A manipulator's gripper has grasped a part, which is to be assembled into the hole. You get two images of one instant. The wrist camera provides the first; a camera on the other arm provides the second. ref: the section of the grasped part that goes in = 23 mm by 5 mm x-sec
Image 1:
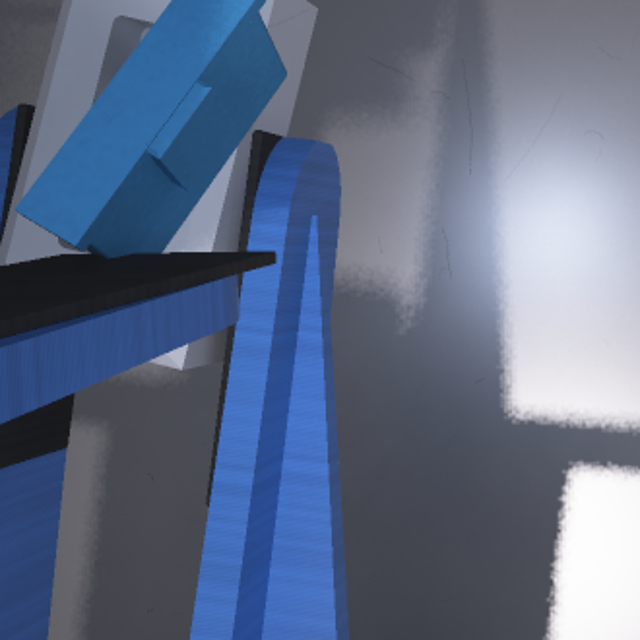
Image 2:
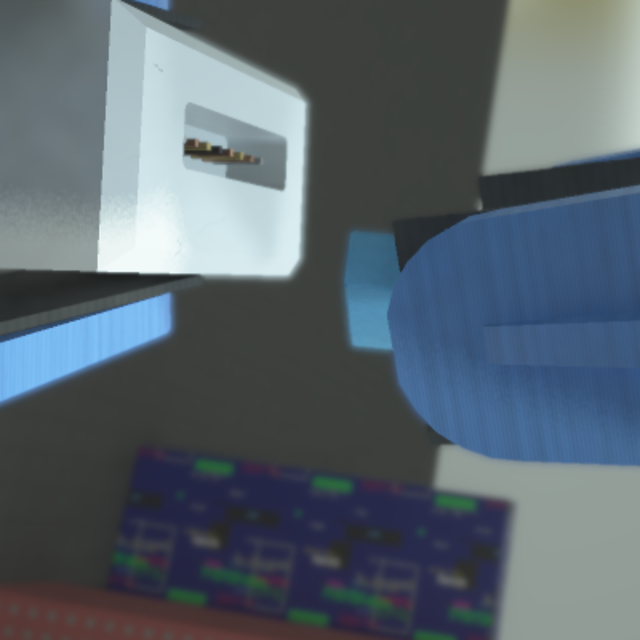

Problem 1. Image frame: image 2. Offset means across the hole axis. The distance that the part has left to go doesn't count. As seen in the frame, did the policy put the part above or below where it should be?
Below

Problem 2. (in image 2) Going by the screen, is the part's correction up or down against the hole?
The correction is up on the screen.

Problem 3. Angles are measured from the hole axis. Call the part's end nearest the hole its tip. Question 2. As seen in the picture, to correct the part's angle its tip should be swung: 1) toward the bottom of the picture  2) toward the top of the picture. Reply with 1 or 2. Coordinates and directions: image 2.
1

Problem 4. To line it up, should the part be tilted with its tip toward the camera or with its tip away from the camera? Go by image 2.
Tilt it 14° with its tip away from the camera.

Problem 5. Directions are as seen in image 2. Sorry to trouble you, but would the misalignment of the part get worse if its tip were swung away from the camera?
No

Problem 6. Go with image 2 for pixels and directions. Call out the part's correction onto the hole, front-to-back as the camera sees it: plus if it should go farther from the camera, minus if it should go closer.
+1.2 mm

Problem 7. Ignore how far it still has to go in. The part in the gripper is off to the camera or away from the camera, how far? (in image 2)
To the camera, 1.2 mm.

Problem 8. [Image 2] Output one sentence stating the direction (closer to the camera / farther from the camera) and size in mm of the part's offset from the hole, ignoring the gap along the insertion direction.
The part is 1.2 mm closer to the camera.
